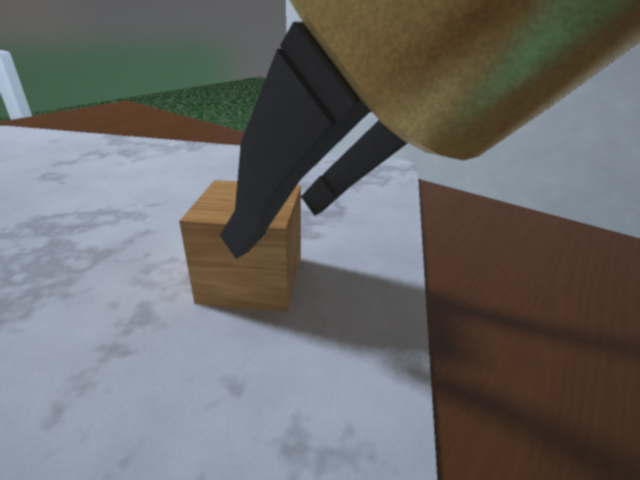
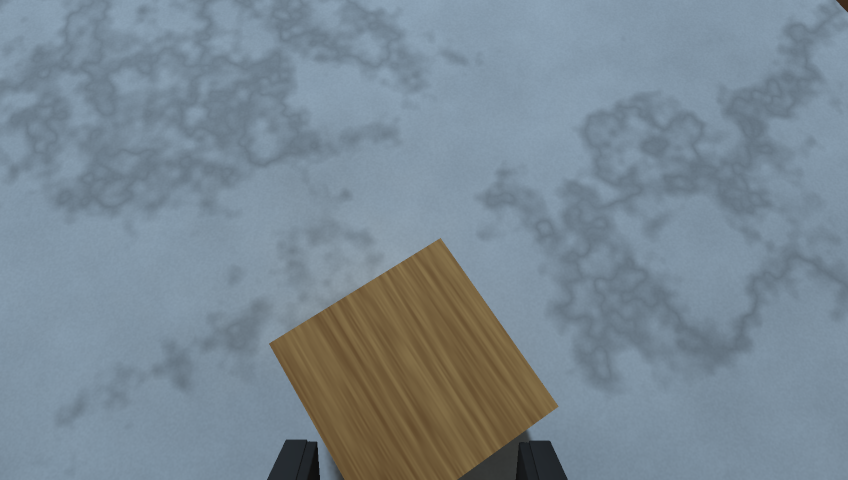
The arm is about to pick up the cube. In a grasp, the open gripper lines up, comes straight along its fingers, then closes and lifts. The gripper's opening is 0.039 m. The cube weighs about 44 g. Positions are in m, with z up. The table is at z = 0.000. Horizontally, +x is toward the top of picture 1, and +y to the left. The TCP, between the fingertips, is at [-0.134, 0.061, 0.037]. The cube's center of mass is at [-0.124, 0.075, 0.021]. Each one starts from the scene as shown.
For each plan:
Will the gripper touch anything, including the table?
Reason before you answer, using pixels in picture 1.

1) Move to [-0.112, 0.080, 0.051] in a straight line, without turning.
Path of the gripper's tip: [276, 222] to [236, 170]
Height above the table: 0.037 m to 0.051 m
After 0.003 m, a finger hits the cube at [297, 192].
Answer: Yes

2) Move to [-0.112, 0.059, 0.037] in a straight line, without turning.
Path of the gripper's tip: [276, 222] to [285, 200]
Height above the table: 0.037 m to 0.037 m
After 0.001 m, a finger hits the cube at [233, 227].
Answer: Yes

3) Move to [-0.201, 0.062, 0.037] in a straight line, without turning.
Path of the gripper's tip: [276, 222] to [246, 341]
Height above the table: 0.037 m to 0.037 m
Nothing is in the way.
Answer: No

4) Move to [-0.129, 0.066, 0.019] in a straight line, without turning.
Path of the gripper's tip: [276, 222] to [266, 252]
Height above the table: 0.037 m to 0.019 m
After 0.004 m, a finger hits the cube at [298, 203].
Answer: Yes
